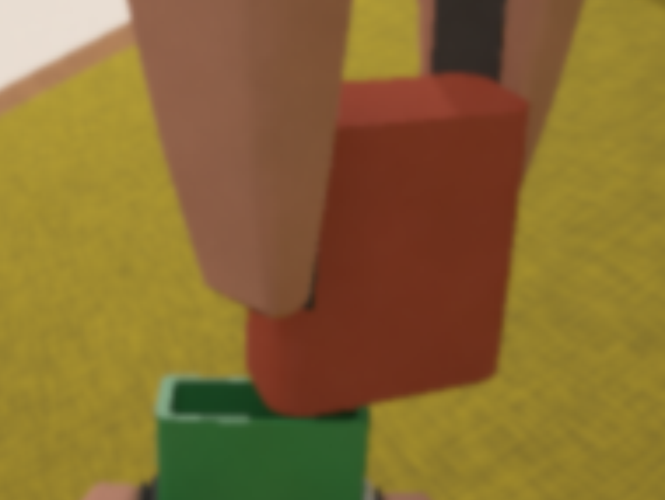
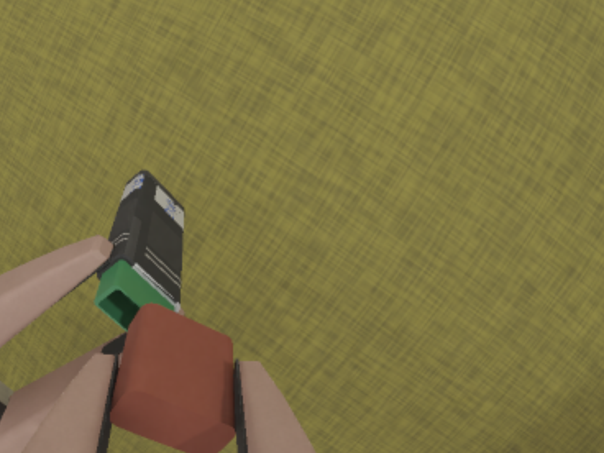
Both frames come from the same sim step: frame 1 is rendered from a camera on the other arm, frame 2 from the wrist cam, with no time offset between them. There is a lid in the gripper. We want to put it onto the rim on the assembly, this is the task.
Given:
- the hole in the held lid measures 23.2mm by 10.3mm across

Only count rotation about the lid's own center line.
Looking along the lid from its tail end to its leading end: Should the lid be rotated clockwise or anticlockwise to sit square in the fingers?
Anticlockwise
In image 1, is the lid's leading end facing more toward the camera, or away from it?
Away
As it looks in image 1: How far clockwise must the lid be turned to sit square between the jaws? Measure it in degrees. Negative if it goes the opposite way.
-26
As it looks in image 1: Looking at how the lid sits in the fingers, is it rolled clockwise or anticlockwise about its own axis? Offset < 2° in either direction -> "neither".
Clockwise
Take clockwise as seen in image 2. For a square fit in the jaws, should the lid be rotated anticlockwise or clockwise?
Anticlockwise
